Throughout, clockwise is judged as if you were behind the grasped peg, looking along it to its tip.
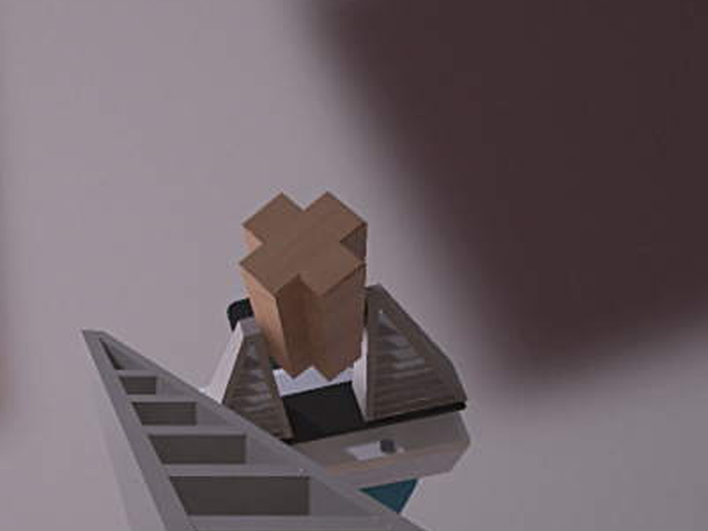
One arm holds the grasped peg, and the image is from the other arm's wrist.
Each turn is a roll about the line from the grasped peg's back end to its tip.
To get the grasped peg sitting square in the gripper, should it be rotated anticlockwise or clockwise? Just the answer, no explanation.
Anticlockwise
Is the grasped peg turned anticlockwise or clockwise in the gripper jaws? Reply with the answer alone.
Clockwise
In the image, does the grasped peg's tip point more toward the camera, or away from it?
Toward
